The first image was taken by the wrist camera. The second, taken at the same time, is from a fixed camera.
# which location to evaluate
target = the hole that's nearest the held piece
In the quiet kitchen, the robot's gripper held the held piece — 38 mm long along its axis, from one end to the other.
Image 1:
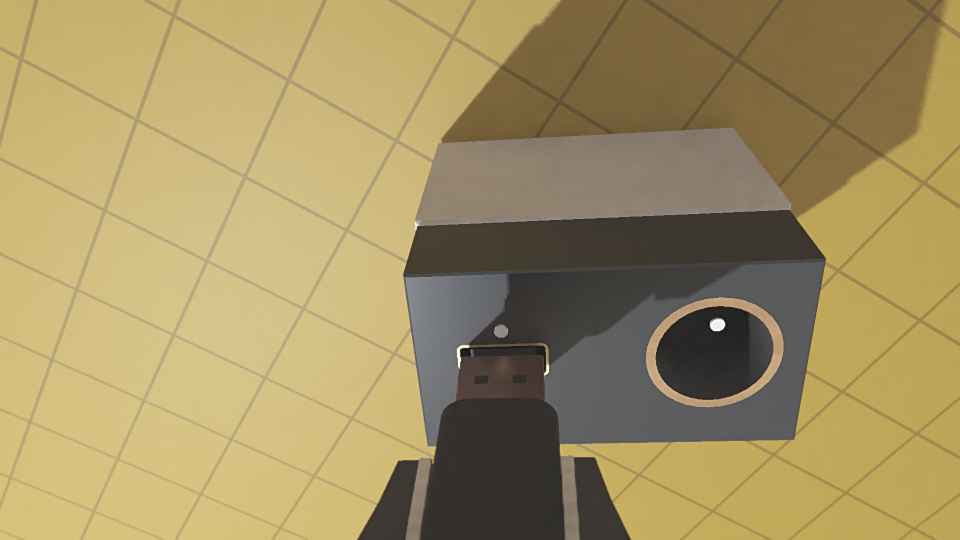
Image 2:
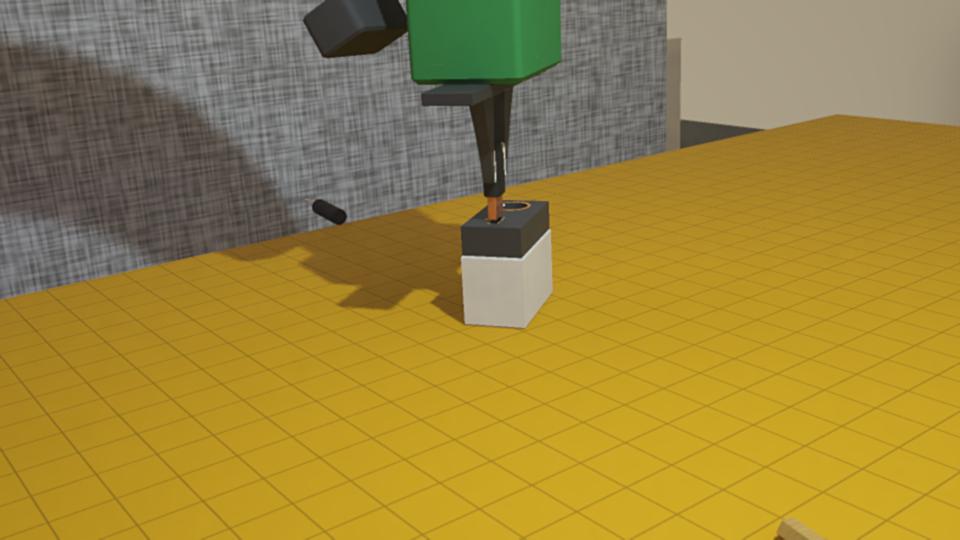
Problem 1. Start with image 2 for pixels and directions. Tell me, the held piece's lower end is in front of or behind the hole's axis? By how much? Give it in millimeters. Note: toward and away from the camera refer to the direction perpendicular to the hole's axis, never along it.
0.0 mm

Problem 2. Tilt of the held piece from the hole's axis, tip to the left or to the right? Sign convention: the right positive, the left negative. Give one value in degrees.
0

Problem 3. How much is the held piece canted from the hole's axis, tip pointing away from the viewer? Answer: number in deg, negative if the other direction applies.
0
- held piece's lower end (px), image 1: (502, 367)
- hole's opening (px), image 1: (503, 360)
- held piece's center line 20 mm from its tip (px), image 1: (497, 466)
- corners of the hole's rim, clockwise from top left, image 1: (459, 347), (545, 345), (546, 373), (462, 375)
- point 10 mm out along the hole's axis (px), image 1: (501, 404)
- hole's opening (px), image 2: (496, 220)
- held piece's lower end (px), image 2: (495, 216)
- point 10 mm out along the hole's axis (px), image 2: (495, 201)
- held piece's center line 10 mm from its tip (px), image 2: (494, 198)
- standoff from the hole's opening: 1.8 mm
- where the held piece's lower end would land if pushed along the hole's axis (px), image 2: (496, 220)
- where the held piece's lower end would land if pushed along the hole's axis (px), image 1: (503, 360)

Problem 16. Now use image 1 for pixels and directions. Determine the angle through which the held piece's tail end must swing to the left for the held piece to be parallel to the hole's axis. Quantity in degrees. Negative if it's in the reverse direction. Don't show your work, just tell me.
0
